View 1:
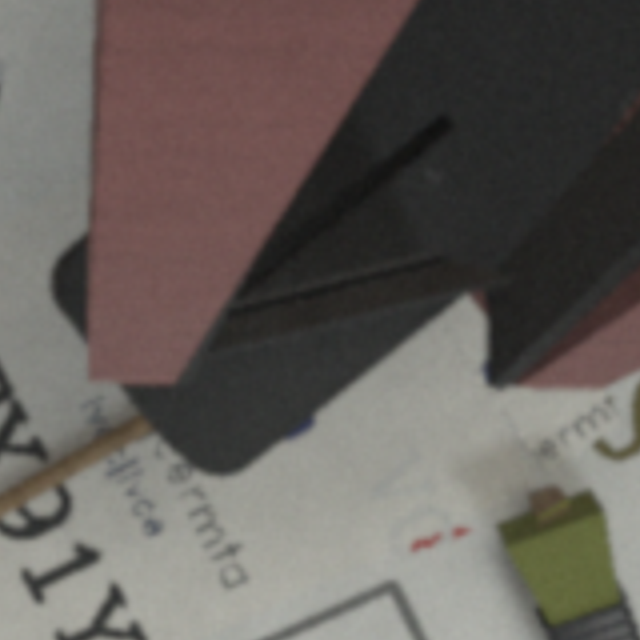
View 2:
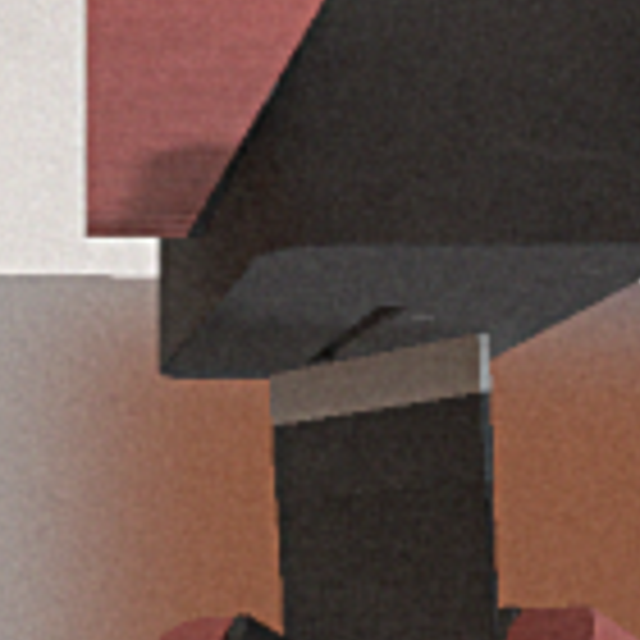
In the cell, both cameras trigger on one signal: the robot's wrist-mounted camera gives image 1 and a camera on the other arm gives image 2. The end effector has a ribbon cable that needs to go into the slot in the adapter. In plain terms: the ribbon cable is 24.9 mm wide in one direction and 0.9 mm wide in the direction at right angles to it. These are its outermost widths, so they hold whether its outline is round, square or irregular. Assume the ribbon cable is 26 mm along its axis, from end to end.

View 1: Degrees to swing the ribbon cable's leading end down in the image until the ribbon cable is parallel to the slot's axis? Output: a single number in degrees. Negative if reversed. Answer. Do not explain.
3
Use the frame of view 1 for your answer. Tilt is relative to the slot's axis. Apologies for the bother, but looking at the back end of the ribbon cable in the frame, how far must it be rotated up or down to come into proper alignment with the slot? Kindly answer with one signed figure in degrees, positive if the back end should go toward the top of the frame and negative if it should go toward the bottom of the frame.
+3°
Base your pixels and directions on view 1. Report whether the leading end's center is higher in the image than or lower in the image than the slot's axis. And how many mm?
6.6 mm lower
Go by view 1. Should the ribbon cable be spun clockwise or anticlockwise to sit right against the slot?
anticlockwise
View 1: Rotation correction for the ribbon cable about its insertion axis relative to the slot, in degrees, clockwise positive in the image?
-25
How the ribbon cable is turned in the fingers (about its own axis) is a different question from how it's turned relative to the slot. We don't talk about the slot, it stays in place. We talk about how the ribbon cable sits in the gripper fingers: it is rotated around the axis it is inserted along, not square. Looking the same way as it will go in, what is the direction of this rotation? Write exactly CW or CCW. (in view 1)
CCW
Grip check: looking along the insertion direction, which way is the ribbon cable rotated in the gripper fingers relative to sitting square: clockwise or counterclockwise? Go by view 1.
Counterclockwise
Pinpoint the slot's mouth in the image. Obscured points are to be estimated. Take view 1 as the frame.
(328, 216)
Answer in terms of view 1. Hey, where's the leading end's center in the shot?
(284, 294)
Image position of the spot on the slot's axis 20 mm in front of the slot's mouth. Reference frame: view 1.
(382, 211)
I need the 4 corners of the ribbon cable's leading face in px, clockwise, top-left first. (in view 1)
(146, 324), (422, 253), (424, 263), (148, 333)
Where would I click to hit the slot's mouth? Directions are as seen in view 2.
(352, 337)
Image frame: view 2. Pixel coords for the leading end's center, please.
(371, 356)
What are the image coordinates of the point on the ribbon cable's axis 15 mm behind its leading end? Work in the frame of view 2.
(380, 558)
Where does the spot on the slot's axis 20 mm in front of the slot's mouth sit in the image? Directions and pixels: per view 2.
(354, 619)
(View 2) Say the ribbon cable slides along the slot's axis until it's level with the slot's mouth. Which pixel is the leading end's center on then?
(371, 352)
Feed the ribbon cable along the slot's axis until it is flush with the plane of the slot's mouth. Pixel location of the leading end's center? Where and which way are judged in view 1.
(284, 293)
